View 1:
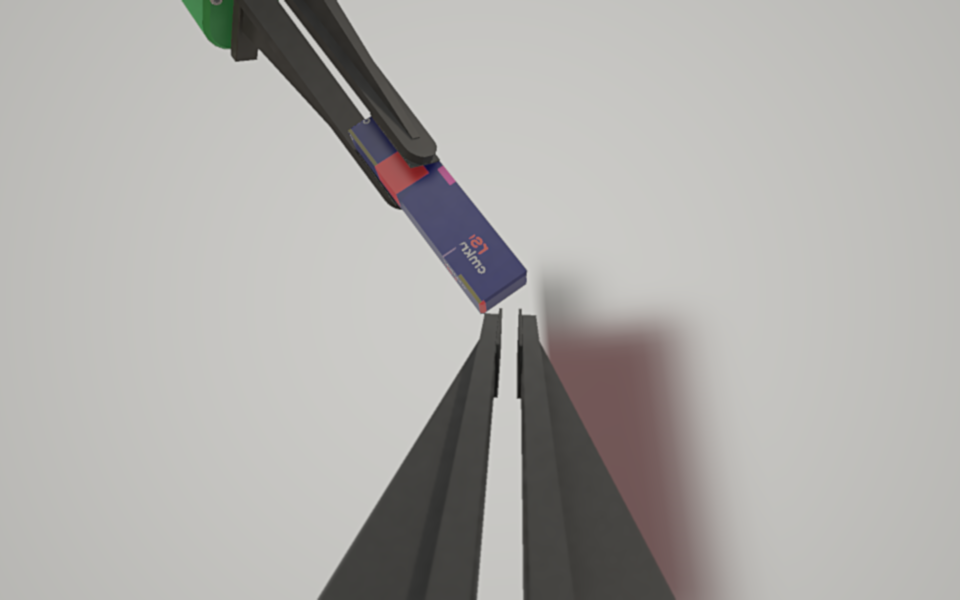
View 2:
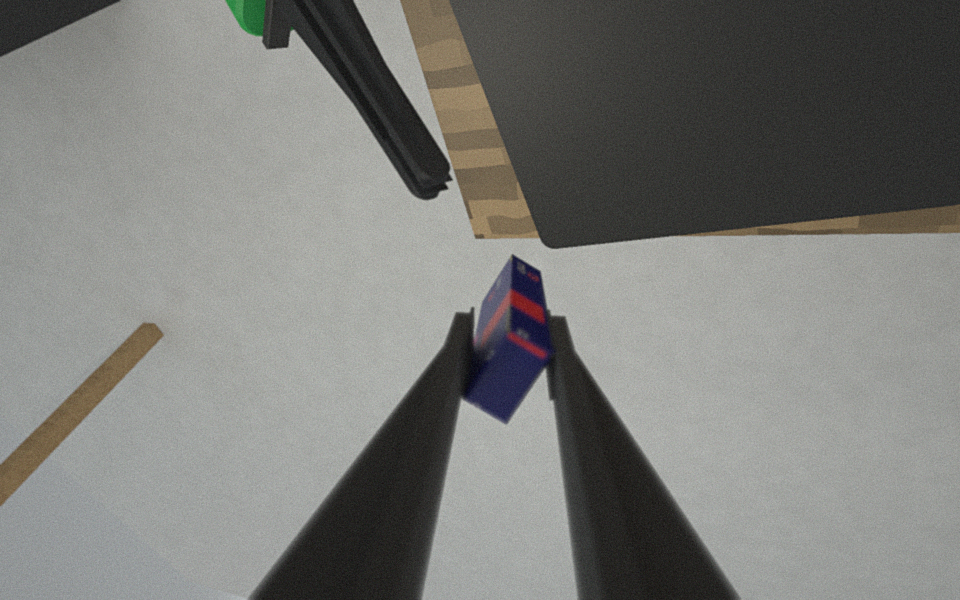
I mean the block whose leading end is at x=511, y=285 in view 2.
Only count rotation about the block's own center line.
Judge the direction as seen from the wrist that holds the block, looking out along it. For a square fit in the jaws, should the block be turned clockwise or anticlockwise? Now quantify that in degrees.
anticlockwise, 30 degrees
